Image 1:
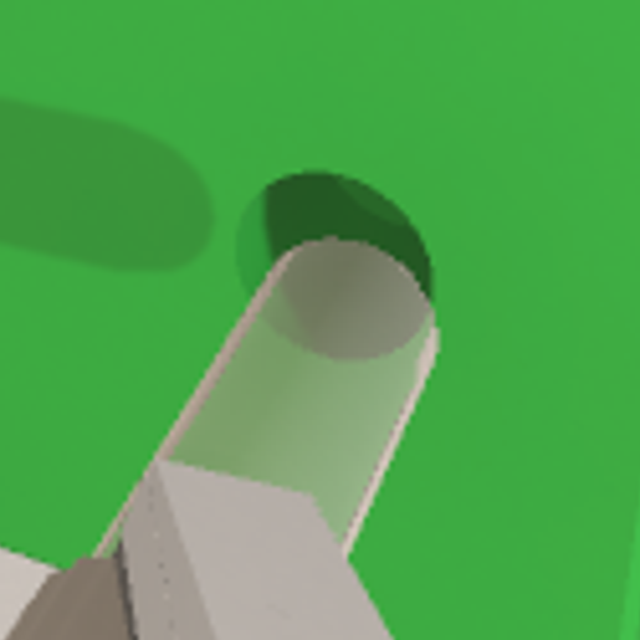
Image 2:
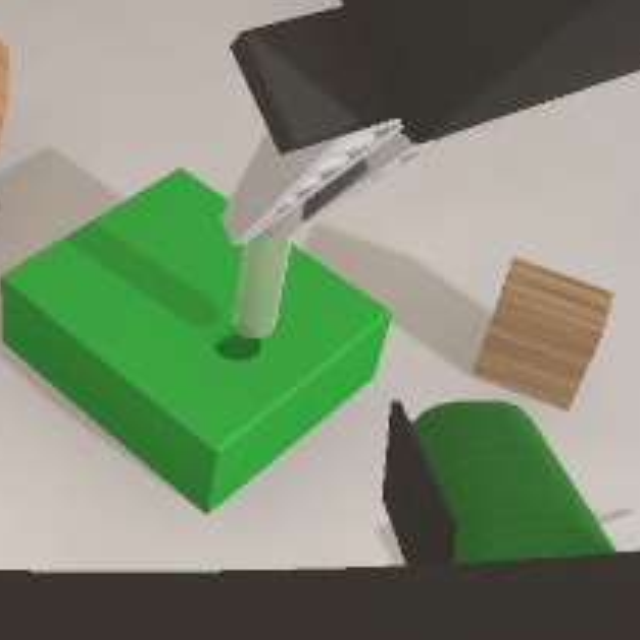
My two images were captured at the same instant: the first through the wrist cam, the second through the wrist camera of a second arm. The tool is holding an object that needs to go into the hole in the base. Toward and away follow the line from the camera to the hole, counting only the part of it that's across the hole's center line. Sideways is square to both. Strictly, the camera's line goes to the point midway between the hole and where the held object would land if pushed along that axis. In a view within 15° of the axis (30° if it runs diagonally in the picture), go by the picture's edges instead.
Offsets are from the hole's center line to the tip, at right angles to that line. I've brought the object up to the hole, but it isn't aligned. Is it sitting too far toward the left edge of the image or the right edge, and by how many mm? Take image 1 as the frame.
The right edge, 2.3 mm
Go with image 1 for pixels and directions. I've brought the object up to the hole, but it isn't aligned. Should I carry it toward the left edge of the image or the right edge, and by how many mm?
The left edge, 2.3 mm
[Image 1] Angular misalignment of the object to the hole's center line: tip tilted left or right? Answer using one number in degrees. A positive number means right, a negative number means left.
-1
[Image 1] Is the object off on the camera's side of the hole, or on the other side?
the camera's side
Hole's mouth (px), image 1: [332, 266]
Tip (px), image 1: [352, 314]
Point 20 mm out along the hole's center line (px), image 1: [234, 425]
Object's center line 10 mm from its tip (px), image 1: [306, 399]
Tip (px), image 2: [253, 324]
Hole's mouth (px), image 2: [236, 342]
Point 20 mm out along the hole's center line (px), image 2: [245, 285]
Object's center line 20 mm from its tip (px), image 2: [263, 267]
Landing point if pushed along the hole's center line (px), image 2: [249, 345]
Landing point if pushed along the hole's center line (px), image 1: [384, 257]
